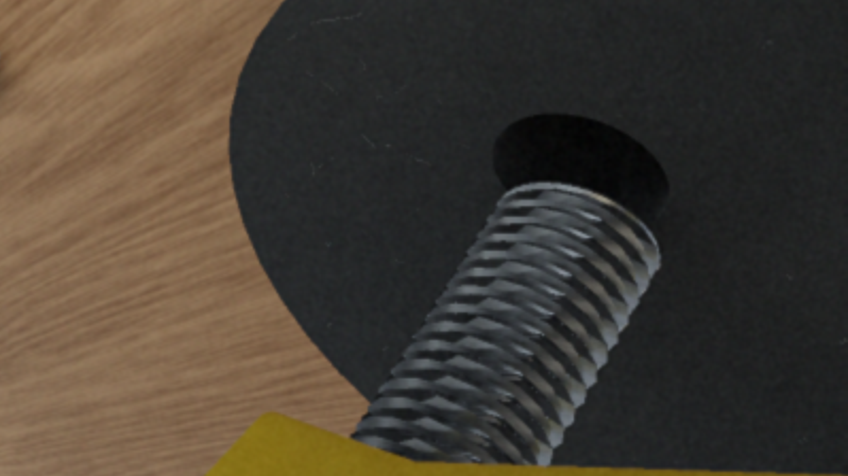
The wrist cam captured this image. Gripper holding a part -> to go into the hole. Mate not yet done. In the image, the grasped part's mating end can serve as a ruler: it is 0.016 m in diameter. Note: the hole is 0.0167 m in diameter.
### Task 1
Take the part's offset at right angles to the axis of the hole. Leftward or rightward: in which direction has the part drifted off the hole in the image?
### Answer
Rightward
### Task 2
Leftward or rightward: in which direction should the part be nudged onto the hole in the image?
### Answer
Leftward
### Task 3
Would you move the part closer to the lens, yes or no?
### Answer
Yes
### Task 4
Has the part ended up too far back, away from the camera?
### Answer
Yes
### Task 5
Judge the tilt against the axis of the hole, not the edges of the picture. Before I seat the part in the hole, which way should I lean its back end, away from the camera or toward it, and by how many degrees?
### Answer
Toward the camera, by 5 degrees.
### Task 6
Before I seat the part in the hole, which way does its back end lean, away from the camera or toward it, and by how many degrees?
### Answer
Away from the camera, by 5 degrees.
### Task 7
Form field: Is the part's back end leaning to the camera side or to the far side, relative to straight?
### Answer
The back end leans 5° to the far side.
